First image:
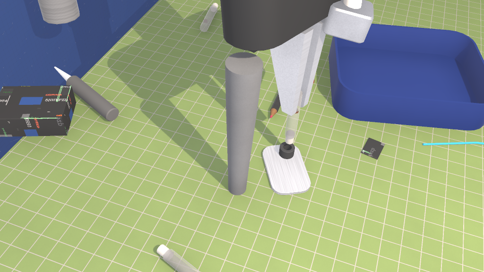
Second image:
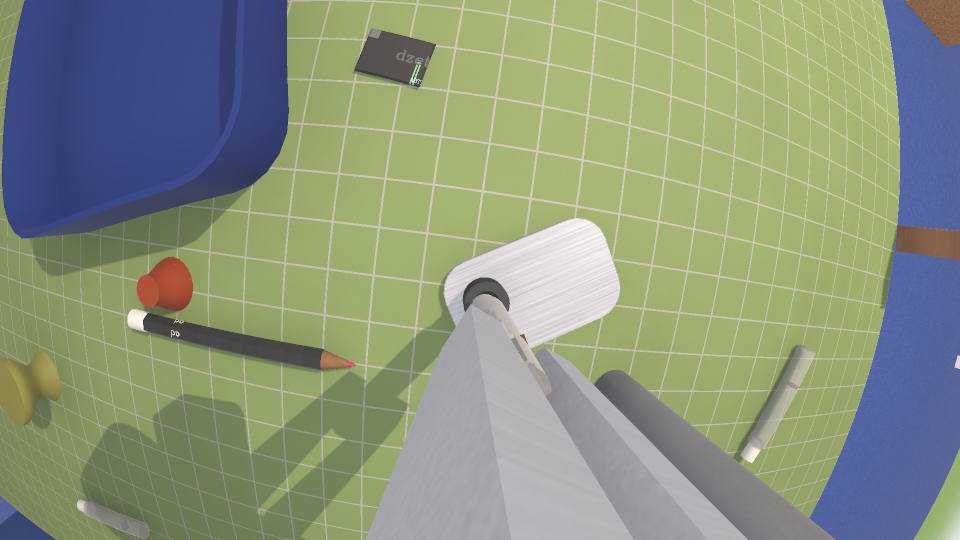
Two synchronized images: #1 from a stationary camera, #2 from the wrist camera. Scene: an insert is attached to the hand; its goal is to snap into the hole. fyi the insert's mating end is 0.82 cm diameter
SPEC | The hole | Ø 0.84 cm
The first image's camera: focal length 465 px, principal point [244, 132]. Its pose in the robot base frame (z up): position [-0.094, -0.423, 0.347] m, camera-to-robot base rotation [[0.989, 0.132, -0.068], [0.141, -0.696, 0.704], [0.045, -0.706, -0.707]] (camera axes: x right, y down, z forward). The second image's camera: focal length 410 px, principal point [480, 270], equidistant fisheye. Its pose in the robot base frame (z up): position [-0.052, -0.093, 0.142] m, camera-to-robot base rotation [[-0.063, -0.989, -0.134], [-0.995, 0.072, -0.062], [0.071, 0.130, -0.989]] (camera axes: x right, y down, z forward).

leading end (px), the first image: [289, 141]
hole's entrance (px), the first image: [287, 146]
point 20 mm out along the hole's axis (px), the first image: [289, 132]
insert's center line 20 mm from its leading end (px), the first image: [291, 126]
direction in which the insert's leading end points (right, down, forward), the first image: [-0.03, 0.70, 0.71]
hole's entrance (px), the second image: [486, 304]
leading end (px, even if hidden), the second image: [484, 306]
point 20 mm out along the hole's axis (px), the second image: [493, 320]
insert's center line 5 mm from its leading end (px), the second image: [485, 310]
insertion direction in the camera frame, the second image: [-0.07, -0.13, 0.99]
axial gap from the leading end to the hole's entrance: 7 mm
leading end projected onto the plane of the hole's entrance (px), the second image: [482, 302]
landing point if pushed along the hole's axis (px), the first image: [288, 146]
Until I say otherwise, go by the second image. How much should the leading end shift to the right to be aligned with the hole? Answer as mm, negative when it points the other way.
1
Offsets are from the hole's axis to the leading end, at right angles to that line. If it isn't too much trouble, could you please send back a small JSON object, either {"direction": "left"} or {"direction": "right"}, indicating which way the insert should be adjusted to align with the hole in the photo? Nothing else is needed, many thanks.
{"direction": "right"}
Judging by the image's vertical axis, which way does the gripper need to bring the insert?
Down
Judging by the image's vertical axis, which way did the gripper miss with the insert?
Up
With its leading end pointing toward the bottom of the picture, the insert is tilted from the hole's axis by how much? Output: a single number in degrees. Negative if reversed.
-1
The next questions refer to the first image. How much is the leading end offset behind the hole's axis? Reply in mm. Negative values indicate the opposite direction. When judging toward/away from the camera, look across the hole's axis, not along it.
1
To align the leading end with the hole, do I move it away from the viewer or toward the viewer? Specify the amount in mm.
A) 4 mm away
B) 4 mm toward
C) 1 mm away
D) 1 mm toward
D
